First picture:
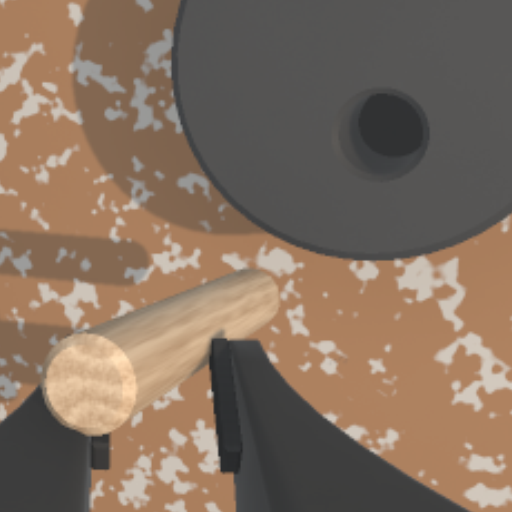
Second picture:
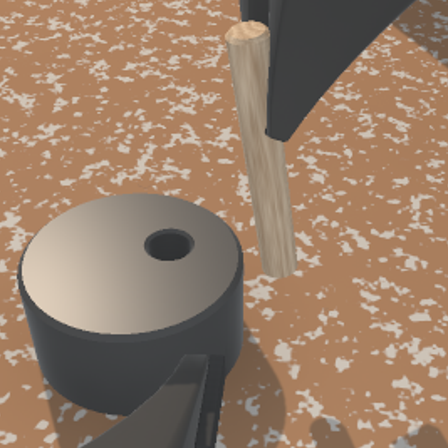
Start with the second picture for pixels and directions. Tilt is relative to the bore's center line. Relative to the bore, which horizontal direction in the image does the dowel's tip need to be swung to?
Left

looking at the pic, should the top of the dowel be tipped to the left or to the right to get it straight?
right

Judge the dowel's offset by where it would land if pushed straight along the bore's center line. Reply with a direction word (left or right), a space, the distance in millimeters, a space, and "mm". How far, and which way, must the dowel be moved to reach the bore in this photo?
left 37.3 mm

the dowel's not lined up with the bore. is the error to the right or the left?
to the right

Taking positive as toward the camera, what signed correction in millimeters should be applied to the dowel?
-14.2 mm

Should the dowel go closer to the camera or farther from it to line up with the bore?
Farther

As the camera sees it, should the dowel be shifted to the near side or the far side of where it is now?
the far side
